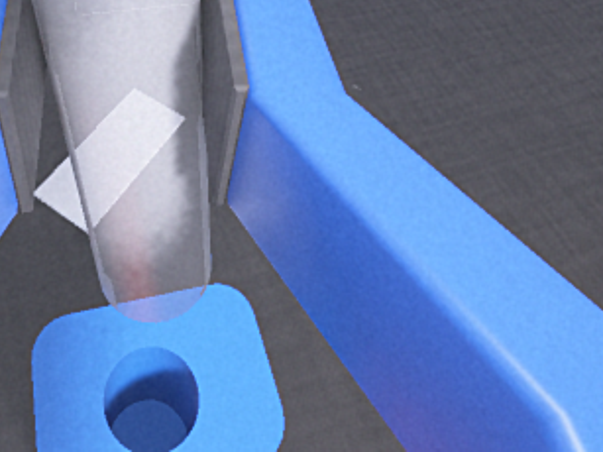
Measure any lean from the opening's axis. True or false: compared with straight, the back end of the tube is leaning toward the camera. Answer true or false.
false
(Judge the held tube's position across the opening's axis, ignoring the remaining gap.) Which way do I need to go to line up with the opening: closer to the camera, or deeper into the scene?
Closer to the camera.
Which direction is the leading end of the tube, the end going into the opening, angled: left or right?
right
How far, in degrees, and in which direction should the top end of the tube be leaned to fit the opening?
6° to the right
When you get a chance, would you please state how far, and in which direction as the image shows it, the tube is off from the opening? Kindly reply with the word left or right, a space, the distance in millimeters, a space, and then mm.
left 0.9 mm
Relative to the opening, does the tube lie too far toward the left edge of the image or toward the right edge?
It lies too far toward the left edge.
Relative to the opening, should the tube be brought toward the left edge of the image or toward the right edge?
It should be brought toward the right edge.
